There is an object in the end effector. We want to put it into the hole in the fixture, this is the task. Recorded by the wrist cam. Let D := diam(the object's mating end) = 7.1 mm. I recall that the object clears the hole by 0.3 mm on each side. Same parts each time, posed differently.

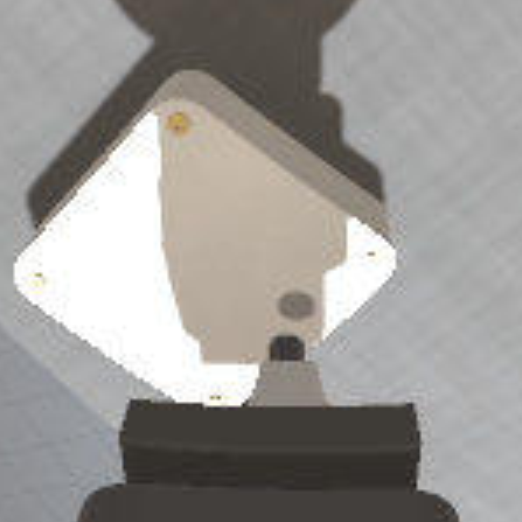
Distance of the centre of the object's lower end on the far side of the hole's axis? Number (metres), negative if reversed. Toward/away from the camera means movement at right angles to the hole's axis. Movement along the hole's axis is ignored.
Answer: 0.0034
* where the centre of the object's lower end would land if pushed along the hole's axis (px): (287, 320)

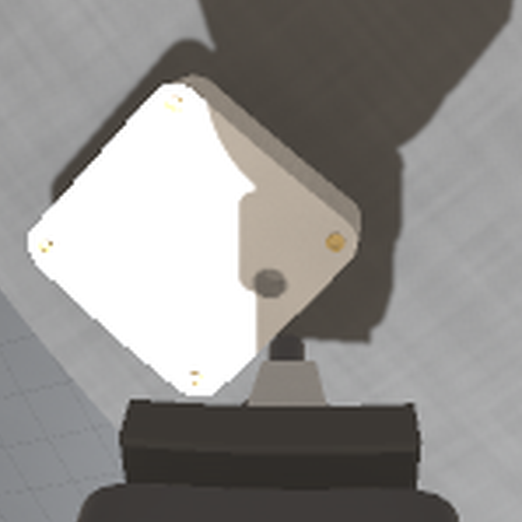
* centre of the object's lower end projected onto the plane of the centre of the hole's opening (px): (304, 297)

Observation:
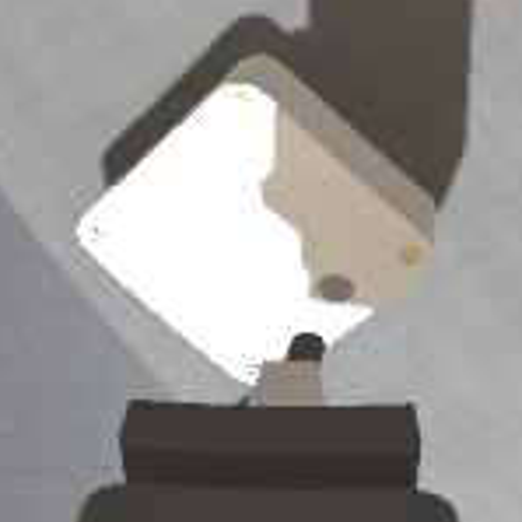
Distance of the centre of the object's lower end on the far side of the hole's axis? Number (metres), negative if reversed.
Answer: 0.0005
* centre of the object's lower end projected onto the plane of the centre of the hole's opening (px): (324, 289)

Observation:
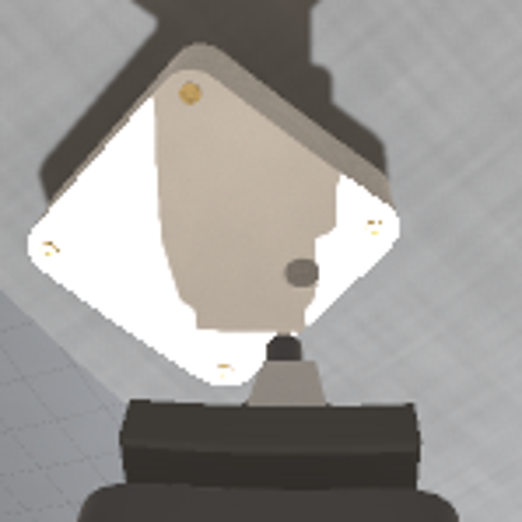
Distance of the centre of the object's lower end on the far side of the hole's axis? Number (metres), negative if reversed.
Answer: 0.0070
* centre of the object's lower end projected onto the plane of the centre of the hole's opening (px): (285, 300)

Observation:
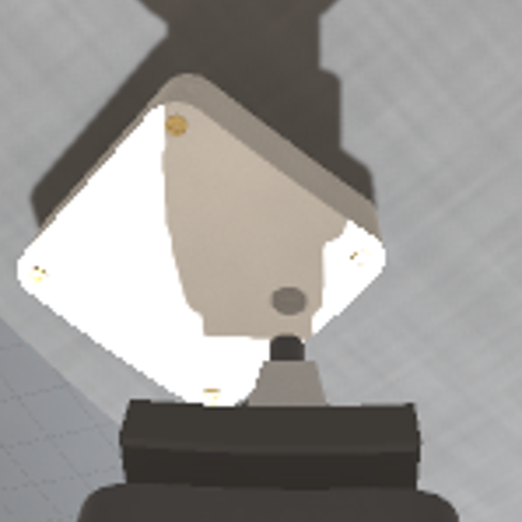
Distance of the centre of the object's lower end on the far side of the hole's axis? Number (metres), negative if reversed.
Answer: 0.0002
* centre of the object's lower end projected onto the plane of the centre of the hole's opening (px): (288, 304)

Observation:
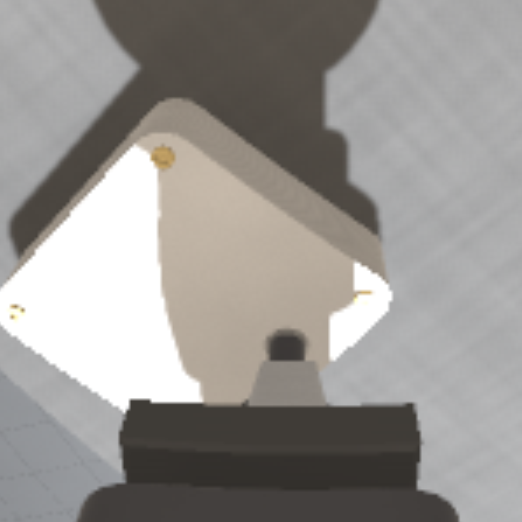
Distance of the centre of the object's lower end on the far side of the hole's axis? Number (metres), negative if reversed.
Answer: 0.0000
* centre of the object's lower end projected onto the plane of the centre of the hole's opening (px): (286, 345)

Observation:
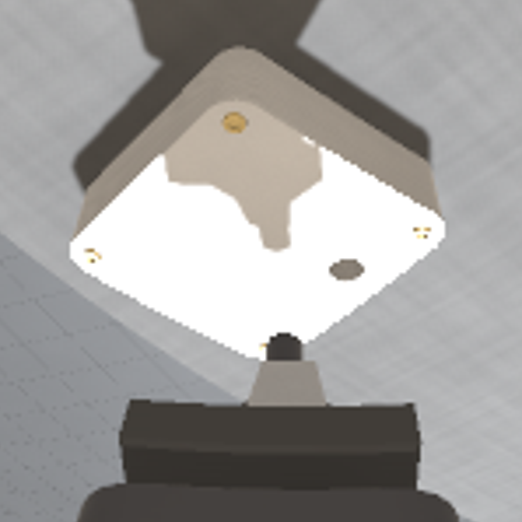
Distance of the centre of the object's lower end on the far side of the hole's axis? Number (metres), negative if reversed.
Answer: 0.0001
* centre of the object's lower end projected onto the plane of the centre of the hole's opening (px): (284, 274)

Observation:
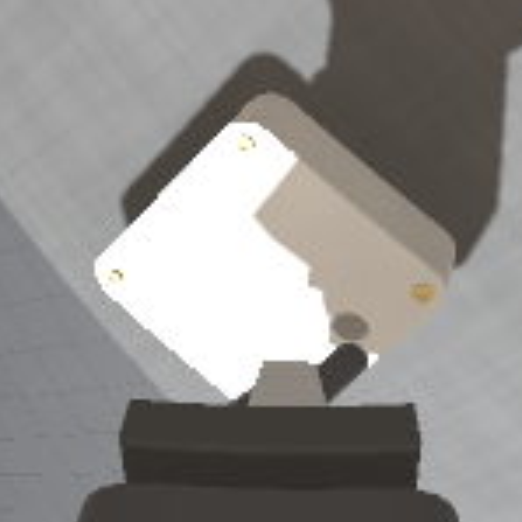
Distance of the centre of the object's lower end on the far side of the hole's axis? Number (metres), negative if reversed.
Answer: -0.0053
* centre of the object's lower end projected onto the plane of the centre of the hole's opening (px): (368, 314)
